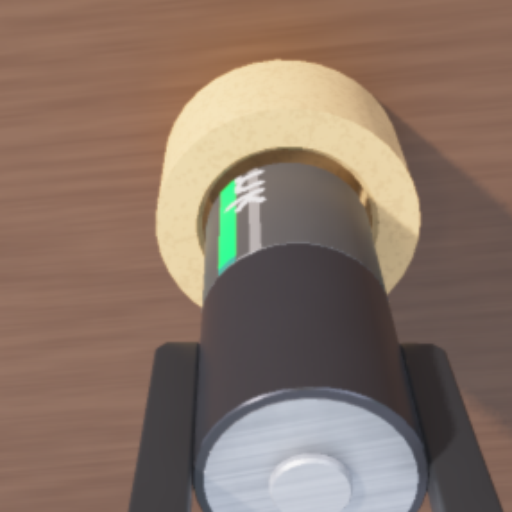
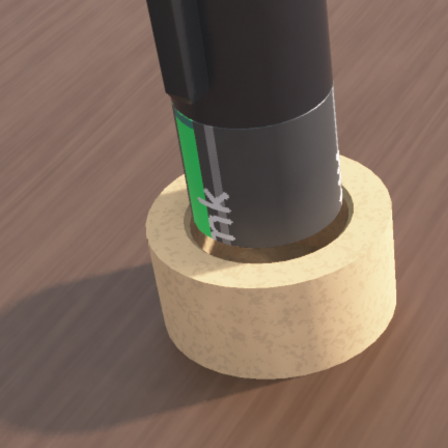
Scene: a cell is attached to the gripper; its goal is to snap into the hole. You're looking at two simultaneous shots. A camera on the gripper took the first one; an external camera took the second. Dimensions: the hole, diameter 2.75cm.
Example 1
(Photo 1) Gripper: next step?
It's lined up and straight, so push it straight in.
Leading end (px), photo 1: (287, 233)
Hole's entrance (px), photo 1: (287, 227)
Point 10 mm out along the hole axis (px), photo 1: (290, 263)
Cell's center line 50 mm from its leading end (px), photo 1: (310, 482)
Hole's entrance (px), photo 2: (268, 212)
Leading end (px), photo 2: (267, 205)
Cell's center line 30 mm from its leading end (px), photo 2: (246, 43)
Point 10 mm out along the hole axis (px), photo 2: (262, 162)
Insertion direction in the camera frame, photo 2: [0.06, 0.74, 0.67]
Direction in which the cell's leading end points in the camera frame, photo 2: [0.06, 0.74, 0.67]
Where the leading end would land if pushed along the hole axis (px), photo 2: (268, 212)
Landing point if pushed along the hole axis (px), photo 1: (286, 228)
